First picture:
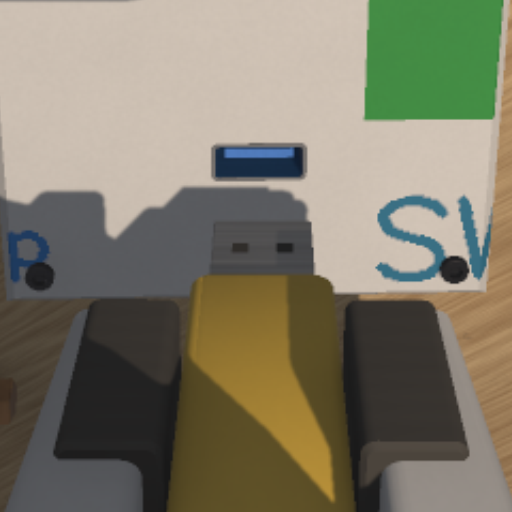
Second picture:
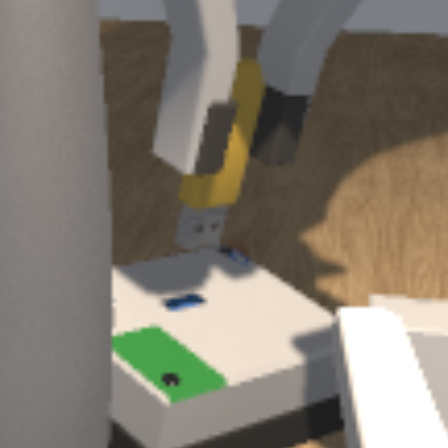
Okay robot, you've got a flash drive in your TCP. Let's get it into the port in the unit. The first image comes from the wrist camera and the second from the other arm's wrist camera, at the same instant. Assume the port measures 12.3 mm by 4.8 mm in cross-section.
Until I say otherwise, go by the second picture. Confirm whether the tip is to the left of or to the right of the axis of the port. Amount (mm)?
Right, 0.1 mm
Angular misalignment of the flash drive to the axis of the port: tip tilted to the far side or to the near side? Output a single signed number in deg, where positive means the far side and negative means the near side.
-1
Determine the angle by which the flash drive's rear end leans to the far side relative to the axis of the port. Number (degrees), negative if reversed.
1
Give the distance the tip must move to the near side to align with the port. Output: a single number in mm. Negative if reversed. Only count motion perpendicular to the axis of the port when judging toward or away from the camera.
0.0
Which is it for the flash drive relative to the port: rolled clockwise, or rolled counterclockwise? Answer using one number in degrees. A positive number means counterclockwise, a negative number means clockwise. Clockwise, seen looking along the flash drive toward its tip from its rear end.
0
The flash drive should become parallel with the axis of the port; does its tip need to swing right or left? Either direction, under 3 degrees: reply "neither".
neither
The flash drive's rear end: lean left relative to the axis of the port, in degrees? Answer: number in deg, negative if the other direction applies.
-1
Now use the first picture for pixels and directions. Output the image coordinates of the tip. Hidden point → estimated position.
[262, 235]
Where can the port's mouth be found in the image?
[258, 162]
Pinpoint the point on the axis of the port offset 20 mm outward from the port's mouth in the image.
[263, 249]
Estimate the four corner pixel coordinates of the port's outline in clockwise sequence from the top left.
[214, 147], [303, 146], [302, 176], [215, 177]
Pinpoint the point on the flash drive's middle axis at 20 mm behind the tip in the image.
[262, 348]
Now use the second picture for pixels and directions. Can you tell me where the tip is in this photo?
[196, 243]
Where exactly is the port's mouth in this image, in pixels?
[183, 302]
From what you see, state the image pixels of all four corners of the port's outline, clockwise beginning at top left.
[160, 302], [195, 293], [207, 302], [171, 310]
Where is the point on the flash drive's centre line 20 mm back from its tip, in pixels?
[213, 172]
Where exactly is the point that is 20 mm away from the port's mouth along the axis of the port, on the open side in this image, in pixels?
[198, 233]
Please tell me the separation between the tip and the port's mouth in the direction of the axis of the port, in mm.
17.3 mm
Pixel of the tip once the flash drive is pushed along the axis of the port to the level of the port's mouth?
[183, 302]
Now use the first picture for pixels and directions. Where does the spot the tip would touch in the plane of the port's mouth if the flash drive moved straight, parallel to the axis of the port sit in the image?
[258, 161]
